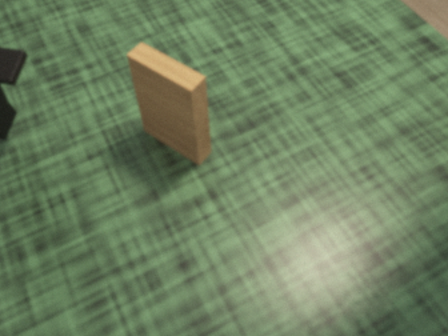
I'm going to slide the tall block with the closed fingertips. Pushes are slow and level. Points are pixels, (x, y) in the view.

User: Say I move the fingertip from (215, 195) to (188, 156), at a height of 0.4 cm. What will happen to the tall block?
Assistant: It slides, and turns counterclockwise by about 10° (seen from above).
